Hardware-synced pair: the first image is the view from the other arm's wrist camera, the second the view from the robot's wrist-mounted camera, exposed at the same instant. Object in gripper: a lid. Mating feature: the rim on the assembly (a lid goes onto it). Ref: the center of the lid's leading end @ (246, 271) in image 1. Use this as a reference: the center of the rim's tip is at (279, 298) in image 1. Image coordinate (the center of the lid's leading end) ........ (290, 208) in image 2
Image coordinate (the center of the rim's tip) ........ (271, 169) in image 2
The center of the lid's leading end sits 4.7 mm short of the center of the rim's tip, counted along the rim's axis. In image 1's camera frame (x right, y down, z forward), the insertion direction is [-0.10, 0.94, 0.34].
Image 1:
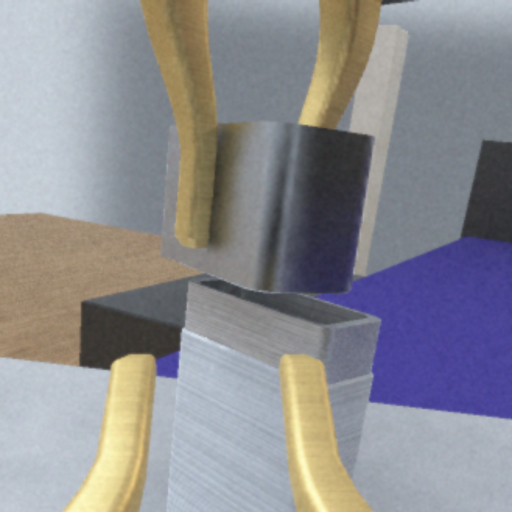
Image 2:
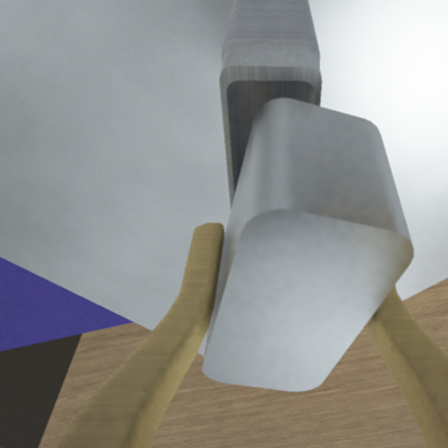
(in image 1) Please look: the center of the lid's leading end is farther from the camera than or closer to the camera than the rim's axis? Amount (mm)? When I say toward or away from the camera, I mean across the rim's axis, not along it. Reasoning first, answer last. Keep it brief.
Image 1: leading end at (246, 271), rim at (279, 298)
Image 2: leading end at (290, 208), rim at (271, 169)
Let g be the gap along the axis, d the offset away from image 1's camera, and s the offset to the right in image 1
s ≈ -7.9 mm
In image 1 it looks 4.9 mm out along the axis: 0.98 g + 0.21 d + 0.01 s = 4.9
In image 2 it looks 4.1 mm across the axis (right is positive): -0.73 d - 0.68 s = 4.1
Solving: g = 4.7 mm, d = 1.7 mm
Answer: farther, 1.7 mm
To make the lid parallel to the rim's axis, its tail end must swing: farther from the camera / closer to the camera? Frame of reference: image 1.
closer
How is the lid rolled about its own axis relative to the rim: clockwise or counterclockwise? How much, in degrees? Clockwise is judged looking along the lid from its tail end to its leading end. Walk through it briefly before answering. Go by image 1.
Across its leading end, its midline runs from (197, 270) to (292, 272)
Matched to the rim, that would run from (205, 273) to (283, 270)
So it's rolled about 15° clockwise
Answer: clockwise, 15 deg
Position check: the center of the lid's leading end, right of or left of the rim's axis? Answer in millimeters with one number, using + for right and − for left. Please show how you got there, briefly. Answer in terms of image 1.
Leading end at (246, 271), rim at (279, 298)
Gap along the axis ≈ 4.7 mm
Pushed straight on, it lands at (244, 292)
Its miss has a component of 35.3 px left
Scale that way ≈ 4.47 px/mm
Offset = 35.3 / 4.47 = 7.9 mm
Answer: -7.9
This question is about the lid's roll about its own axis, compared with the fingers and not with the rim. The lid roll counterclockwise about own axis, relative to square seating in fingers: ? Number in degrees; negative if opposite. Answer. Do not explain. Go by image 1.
-16
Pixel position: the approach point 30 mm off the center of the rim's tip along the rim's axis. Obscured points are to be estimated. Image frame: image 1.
(298, 156)
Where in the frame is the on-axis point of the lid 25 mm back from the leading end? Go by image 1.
(259, 153)
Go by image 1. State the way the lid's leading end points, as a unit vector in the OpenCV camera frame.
[-0.10, 0.95, 0.30]
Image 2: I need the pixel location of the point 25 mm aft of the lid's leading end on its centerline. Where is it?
(290, 302)
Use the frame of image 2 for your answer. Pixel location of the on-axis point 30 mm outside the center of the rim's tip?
(271, 273)
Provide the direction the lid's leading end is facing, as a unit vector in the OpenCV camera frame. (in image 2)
[0.00, -0.71, 0.70]
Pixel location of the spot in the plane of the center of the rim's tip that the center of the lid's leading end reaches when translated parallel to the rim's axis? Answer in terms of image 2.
(289, 195)
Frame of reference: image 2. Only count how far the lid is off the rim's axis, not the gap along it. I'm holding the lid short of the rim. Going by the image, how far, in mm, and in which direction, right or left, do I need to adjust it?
3.8 mm, left
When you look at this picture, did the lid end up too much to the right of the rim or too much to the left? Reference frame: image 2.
right
